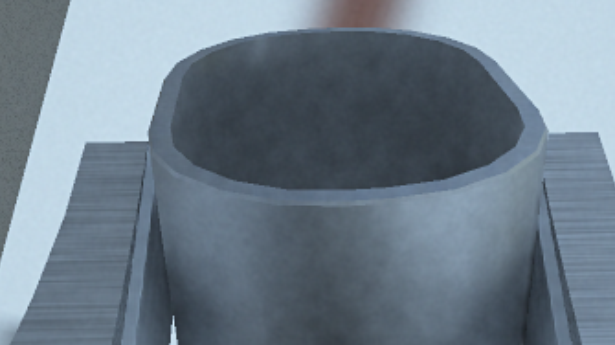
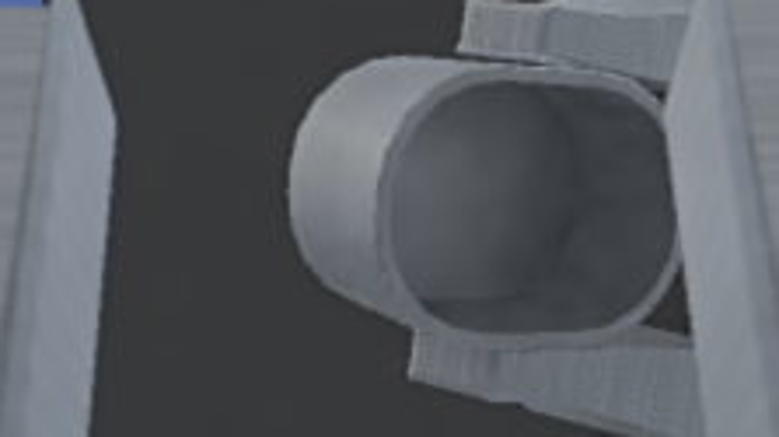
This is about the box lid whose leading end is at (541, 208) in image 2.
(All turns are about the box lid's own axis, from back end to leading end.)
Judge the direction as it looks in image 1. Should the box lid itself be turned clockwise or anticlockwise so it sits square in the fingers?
clockwise
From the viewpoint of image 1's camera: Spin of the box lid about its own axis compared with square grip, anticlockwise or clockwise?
anticlockwise
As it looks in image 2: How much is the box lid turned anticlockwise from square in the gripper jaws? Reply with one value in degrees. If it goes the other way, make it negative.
+5.2
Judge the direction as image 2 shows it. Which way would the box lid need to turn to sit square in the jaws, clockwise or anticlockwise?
clockwise
